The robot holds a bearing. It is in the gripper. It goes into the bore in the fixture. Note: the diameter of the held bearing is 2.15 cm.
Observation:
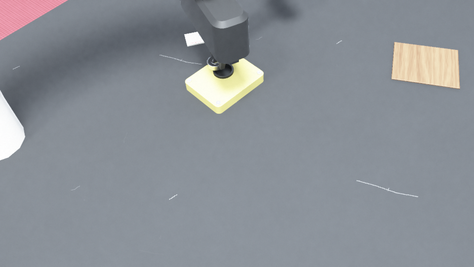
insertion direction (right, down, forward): [0.05, 0.61, 0.79]
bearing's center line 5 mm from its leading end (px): (215, 61)
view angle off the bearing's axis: 46.7 degrees
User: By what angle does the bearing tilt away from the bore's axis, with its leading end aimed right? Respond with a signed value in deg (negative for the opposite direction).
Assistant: 0.1
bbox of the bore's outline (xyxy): [214, 63, 231, 75]
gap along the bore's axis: 2.7 mm
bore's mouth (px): (223, 69)
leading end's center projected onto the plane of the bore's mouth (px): (216, 66)
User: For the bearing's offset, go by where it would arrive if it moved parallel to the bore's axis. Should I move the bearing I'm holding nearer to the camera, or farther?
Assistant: I should move it nearer.
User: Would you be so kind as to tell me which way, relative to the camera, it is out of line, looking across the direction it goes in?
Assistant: Away from the camera
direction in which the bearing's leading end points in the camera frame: [0.05, 0.61, 0.79]
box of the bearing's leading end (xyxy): [207, 58, 224, 70]
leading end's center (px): (215, 64)
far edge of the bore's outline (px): (222, 63)
